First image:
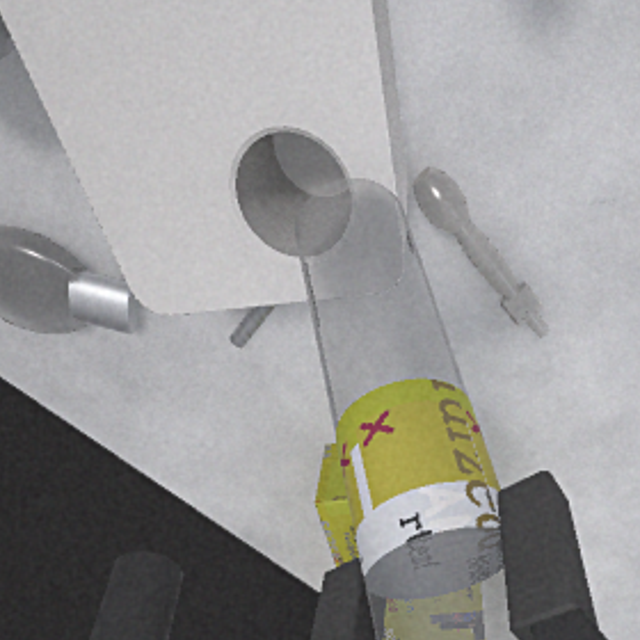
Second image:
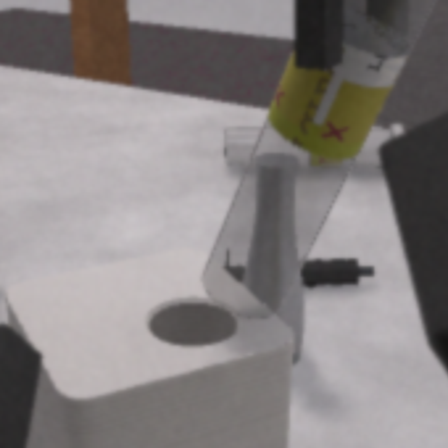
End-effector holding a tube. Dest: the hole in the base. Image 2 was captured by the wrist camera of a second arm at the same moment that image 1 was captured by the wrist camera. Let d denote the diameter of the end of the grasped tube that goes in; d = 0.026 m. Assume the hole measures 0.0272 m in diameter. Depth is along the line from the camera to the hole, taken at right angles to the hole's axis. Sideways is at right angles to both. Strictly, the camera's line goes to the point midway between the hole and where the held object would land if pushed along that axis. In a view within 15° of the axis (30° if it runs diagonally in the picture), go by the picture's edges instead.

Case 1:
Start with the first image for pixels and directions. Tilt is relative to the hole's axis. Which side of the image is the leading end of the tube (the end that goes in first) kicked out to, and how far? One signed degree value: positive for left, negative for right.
19°
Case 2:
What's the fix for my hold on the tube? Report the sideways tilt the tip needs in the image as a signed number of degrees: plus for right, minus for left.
19°
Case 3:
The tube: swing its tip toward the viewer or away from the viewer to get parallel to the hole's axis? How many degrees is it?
away, 10 degrees
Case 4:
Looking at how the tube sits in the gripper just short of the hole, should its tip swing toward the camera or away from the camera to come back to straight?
Its tip should swing 10° away from the camera.
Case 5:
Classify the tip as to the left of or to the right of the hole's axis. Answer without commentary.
right
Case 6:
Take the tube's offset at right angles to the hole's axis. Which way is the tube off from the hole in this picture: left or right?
right
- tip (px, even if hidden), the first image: (351, 231)
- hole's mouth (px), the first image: (293, 200)
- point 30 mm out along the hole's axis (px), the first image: (270, 246)
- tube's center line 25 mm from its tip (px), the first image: (372, 306)
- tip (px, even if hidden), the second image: (241, 290)
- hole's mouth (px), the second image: (193, 320)
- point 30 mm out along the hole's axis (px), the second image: (192, 231)
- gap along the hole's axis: 9.6 mm
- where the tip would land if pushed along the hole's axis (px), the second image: (241, 318)
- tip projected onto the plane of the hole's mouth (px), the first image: (354, 217)
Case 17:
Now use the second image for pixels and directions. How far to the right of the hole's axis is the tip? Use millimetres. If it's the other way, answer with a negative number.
+14.7
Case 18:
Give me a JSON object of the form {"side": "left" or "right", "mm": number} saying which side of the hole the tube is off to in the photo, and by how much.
{"side": "right", "mm": 14.7}
